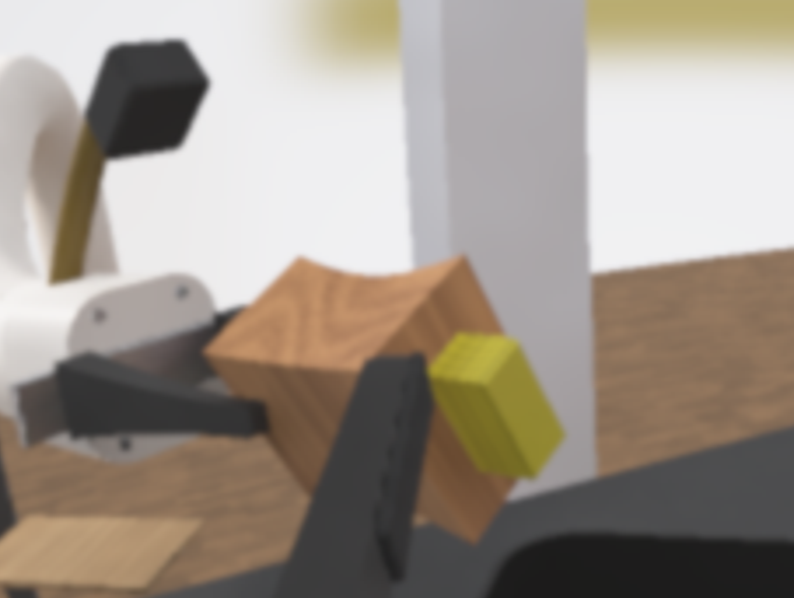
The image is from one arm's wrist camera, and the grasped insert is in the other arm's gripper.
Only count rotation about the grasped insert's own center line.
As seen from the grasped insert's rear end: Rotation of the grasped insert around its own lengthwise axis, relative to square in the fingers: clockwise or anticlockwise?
clockwise
